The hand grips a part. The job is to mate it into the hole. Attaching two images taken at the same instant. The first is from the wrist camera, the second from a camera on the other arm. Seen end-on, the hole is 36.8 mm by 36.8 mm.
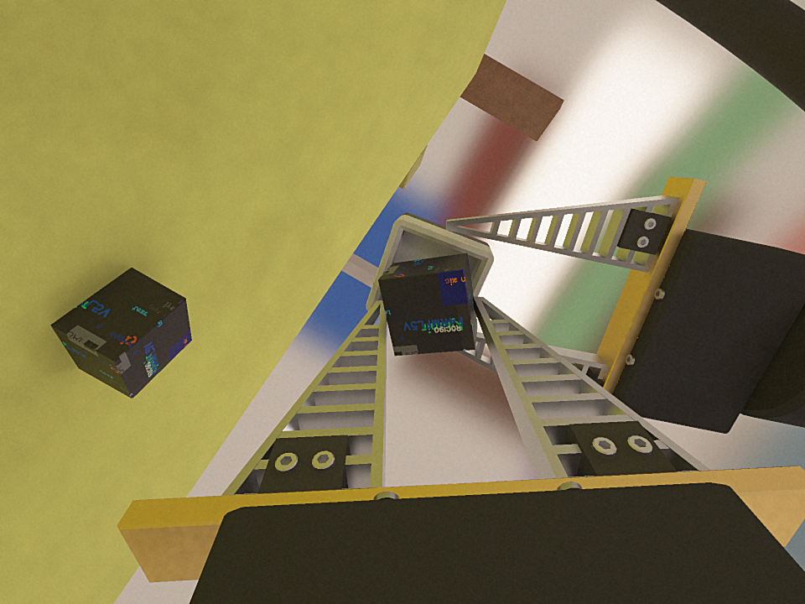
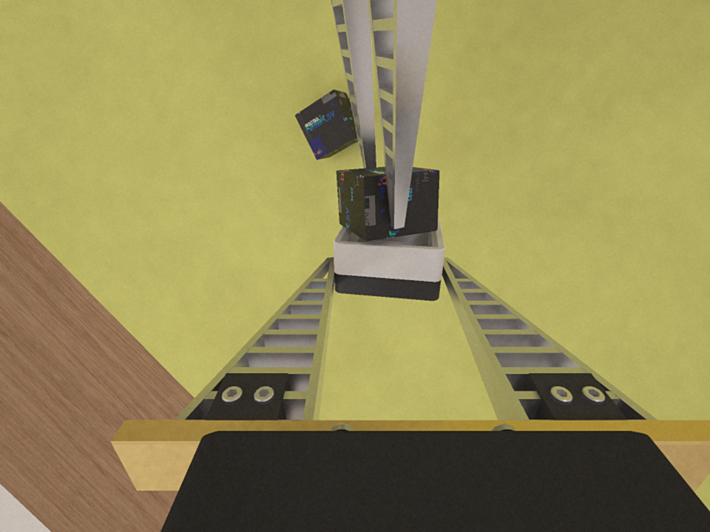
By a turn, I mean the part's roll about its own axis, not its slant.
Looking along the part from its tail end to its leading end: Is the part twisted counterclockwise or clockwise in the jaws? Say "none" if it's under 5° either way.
counterclockwise
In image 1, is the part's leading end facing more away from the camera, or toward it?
away
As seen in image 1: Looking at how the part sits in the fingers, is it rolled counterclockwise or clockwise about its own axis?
counterclockwise
